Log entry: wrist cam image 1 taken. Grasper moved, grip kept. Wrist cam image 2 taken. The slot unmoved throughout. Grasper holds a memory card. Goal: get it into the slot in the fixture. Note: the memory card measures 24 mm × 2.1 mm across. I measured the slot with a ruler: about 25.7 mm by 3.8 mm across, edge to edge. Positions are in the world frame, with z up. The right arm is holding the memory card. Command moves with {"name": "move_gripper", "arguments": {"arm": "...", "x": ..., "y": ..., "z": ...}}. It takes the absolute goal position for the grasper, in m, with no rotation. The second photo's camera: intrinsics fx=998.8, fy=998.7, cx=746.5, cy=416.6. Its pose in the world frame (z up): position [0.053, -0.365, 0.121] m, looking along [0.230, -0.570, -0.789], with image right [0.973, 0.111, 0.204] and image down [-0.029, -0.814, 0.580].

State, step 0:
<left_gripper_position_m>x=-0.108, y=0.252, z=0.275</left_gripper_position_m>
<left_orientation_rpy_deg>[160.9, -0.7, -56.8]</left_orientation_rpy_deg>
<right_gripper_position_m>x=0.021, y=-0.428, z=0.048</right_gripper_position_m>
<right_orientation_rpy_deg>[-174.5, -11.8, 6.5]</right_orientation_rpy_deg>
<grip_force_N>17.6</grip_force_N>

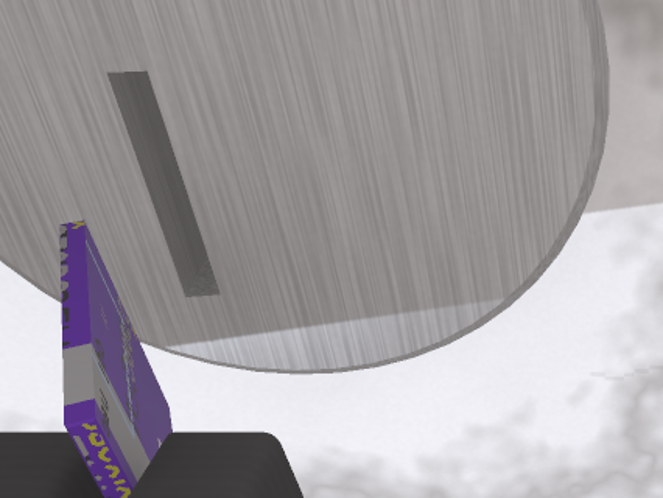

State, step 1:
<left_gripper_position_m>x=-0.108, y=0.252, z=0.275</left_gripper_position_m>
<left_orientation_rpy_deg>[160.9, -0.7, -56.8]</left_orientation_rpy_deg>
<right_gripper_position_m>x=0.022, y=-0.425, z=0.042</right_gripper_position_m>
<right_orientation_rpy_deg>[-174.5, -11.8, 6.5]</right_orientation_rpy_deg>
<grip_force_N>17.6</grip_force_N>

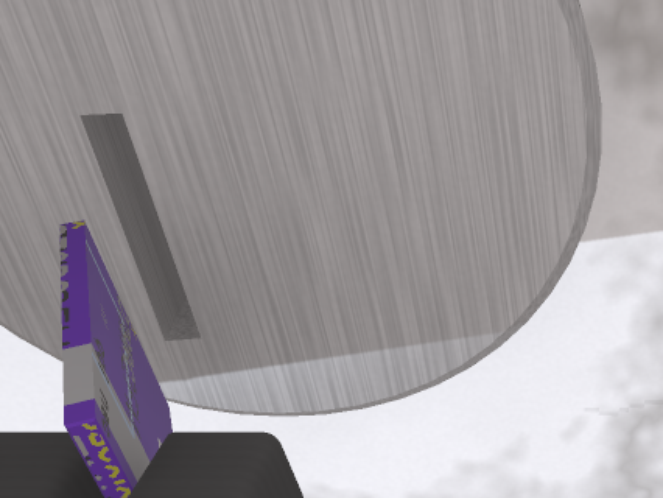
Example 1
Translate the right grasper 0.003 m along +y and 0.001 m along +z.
{"name": "move_gripper", "arguments": {"arm": "right", "x": 0.022, "y": -0.422, "z": 0.043}}
